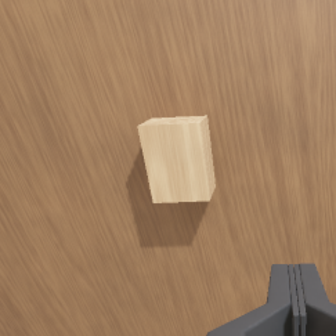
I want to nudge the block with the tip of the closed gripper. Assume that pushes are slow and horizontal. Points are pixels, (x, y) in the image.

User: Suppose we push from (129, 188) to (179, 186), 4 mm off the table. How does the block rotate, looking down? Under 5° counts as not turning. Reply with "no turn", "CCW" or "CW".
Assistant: CCW

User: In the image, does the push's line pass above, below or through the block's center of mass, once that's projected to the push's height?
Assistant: Below it

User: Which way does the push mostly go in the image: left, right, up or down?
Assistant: right
